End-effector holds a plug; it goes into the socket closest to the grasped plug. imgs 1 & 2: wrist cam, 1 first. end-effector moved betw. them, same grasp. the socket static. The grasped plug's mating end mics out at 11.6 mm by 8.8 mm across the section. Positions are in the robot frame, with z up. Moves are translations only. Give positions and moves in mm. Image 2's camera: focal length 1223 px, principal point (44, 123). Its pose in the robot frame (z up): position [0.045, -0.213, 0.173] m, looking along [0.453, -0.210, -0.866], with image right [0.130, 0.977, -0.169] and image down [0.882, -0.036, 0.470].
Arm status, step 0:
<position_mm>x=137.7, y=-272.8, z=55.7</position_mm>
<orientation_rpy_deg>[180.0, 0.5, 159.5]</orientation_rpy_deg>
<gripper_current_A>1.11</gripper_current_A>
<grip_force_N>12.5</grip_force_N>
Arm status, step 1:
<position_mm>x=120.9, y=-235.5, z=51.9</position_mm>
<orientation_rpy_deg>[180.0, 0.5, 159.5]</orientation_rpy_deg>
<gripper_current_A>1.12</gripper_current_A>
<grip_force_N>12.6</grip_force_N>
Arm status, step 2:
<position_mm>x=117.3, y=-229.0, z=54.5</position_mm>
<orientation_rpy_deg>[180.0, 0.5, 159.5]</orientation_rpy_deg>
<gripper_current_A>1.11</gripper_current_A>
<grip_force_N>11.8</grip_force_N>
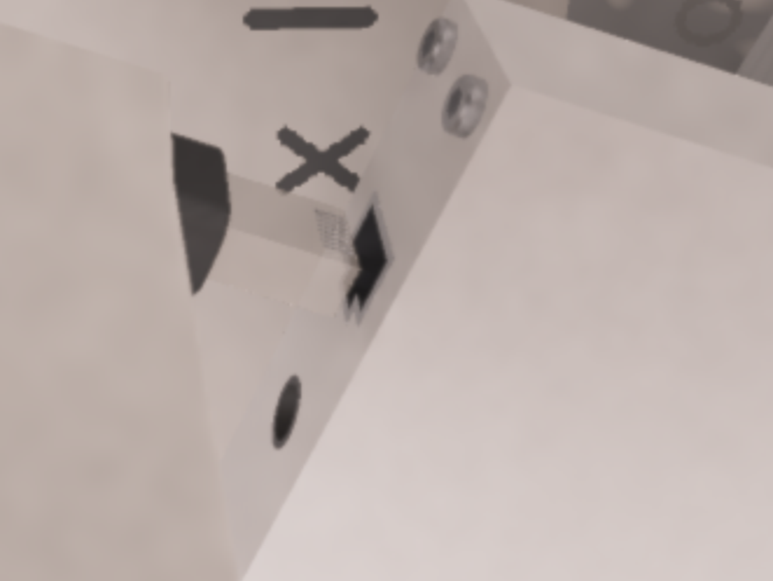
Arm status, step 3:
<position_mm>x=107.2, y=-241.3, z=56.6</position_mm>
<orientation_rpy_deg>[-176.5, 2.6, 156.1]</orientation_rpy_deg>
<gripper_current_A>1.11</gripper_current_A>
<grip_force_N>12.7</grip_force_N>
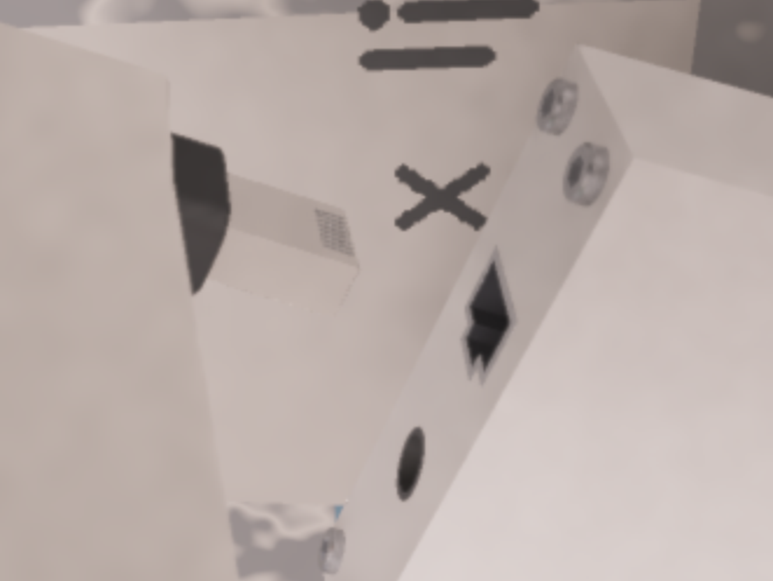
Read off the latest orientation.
[-176.5, 2.6, 156.1]

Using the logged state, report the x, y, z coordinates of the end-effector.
x=107.2, y=-241.3, z=56.6
